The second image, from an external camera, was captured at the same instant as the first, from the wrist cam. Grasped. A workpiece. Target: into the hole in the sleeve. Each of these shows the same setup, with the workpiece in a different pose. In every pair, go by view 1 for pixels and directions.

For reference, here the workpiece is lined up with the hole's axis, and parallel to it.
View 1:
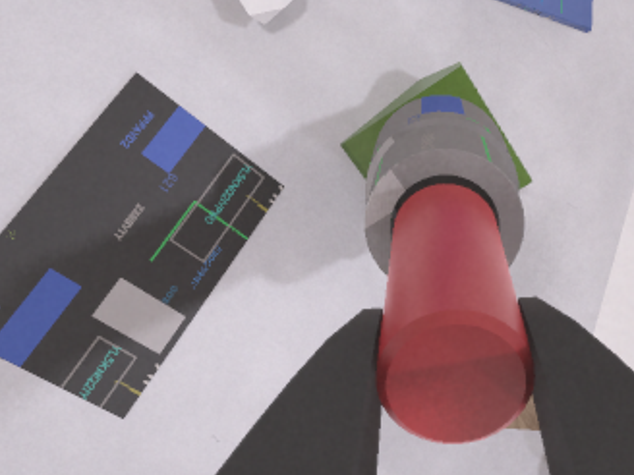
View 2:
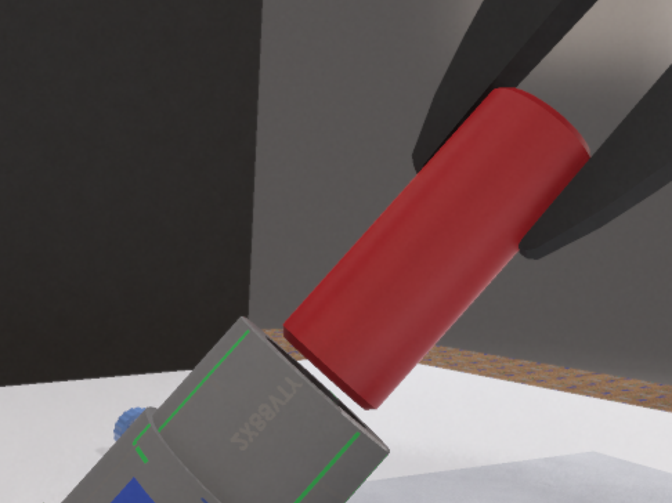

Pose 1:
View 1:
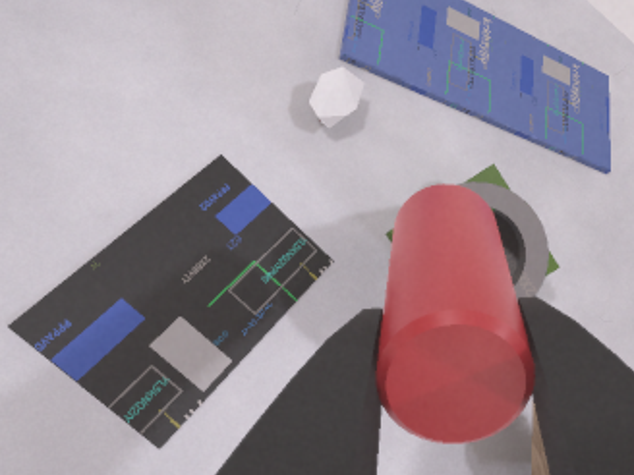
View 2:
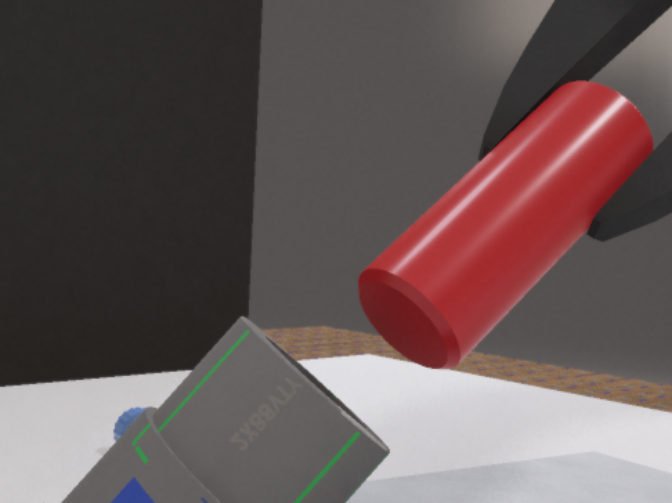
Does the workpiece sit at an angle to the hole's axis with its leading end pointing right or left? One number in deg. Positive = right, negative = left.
-3
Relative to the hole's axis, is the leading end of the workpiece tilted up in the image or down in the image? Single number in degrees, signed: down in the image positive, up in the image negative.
-21
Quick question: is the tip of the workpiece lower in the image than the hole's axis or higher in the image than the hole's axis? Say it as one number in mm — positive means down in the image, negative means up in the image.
-6.9
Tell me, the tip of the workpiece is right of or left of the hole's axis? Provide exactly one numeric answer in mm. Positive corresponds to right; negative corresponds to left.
-8.2
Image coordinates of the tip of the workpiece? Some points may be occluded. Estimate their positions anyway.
[445, 231]
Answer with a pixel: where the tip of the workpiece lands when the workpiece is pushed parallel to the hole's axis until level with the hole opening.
[448, 231]
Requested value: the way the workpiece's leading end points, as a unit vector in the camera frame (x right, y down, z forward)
[-0.06, -0.41, 0.91]

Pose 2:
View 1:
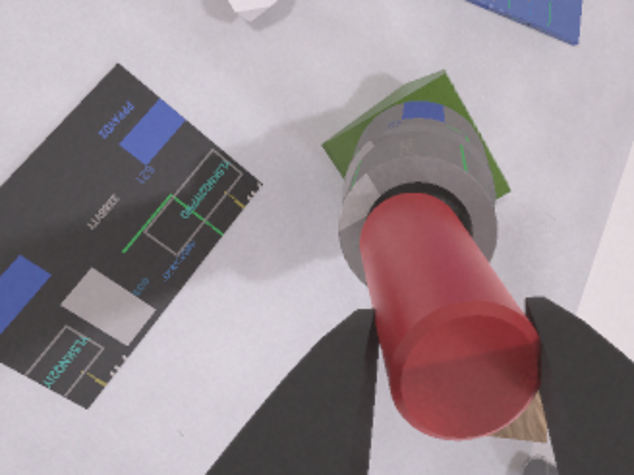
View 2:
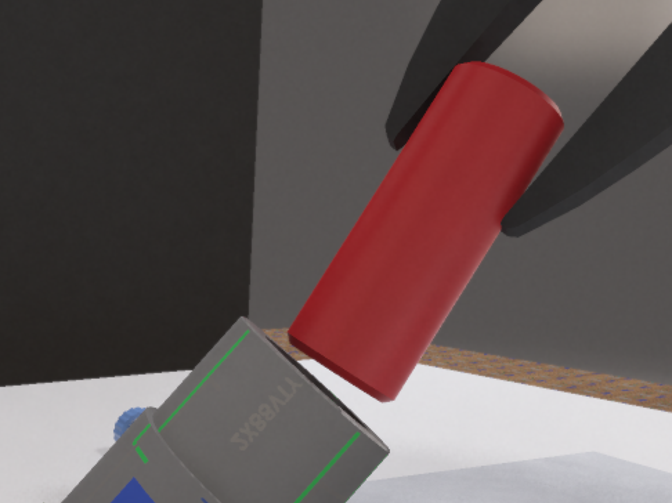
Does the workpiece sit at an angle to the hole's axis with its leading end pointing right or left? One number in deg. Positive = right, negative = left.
-9
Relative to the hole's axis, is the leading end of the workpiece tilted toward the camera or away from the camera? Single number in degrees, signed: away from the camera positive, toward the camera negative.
3
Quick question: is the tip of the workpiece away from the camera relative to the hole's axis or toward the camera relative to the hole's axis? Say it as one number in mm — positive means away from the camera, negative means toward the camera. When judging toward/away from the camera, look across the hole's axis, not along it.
0.3
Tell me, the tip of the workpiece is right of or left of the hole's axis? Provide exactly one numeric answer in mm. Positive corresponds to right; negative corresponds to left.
-1.9
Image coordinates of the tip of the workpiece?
[411, 240]
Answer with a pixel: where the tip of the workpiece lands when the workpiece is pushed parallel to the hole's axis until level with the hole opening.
[411, 234]
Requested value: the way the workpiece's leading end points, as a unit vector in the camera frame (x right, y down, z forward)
[-0.22, -0.36, 0.91]
